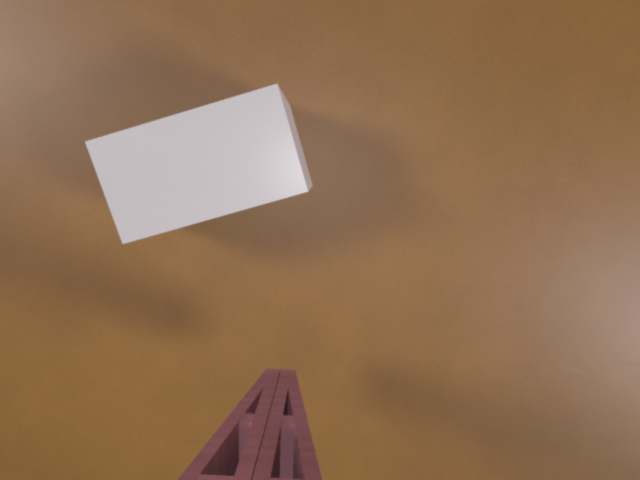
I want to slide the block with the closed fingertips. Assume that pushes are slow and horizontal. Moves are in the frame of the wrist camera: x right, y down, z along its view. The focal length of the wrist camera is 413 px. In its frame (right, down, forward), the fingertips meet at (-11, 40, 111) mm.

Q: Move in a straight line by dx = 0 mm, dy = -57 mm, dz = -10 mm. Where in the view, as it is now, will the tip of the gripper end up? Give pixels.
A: (274, 171)

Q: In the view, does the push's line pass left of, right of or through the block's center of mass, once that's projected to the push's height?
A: Right of it

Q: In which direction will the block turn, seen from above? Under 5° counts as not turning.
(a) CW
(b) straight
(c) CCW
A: c
